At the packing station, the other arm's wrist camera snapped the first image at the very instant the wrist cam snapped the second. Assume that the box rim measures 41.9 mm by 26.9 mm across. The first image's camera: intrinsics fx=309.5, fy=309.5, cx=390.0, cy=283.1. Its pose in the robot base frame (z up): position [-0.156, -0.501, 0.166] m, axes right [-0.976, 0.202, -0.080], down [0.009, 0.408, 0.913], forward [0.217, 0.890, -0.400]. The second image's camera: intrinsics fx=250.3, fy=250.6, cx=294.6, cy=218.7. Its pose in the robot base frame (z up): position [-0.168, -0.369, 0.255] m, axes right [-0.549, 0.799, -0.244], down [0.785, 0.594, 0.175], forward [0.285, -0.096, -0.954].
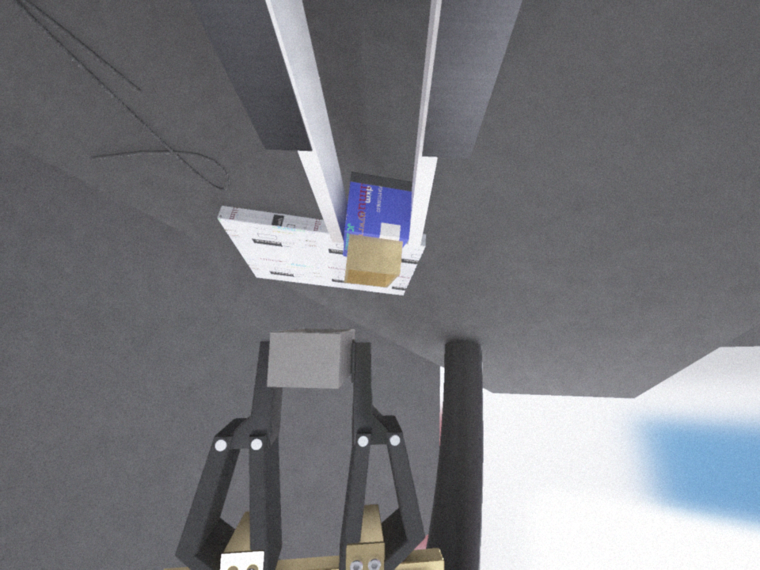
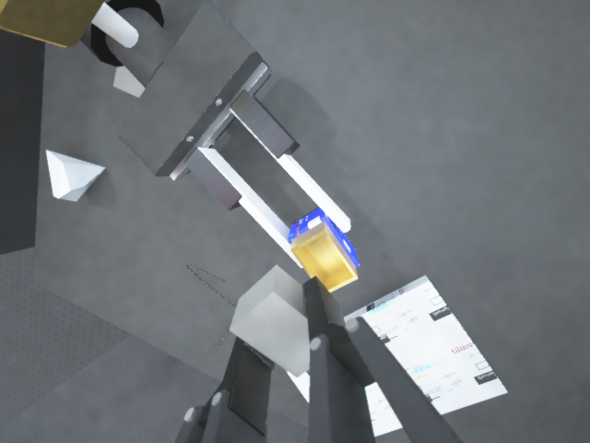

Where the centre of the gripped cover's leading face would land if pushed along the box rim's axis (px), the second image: (292, 276)
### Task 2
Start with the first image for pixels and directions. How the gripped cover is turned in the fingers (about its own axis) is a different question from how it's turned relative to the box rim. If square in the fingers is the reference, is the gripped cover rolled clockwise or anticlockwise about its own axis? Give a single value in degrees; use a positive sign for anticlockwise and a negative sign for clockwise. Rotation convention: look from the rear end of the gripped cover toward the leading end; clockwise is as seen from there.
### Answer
9
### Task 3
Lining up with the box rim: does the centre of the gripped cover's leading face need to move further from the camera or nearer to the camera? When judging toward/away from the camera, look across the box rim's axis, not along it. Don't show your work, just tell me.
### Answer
Further
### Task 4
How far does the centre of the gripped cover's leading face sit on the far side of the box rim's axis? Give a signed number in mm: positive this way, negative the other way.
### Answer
-3
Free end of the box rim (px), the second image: (324, 264)
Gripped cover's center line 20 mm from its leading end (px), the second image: (286, 332)
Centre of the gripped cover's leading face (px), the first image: (318, 330)
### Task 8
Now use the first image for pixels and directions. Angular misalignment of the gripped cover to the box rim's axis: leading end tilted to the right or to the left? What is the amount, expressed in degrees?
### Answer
Left, 4°
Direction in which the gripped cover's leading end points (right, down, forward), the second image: [0.00, -0.35, 0.94]
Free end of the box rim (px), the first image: (369, 279)
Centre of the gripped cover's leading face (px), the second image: (287, 305)
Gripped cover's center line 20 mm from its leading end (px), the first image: (316, 370)
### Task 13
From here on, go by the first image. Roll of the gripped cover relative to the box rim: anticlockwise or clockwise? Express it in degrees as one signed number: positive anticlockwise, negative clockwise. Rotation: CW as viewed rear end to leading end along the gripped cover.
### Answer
11
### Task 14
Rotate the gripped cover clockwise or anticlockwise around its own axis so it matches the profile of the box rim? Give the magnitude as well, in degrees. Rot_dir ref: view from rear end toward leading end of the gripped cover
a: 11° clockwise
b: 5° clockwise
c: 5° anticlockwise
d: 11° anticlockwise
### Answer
a
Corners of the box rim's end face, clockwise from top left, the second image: (289, 249), (324, 229), (358, 278), (324, 295)
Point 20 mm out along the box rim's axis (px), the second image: (324, 281)
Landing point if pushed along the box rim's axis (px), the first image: (326, 272)
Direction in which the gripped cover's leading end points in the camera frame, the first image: [0.02, -0.99, 0.11]
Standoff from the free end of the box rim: 30 mm
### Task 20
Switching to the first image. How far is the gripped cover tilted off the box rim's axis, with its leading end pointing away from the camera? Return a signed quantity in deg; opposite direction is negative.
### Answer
-4
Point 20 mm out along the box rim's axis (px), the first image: (365, 315)
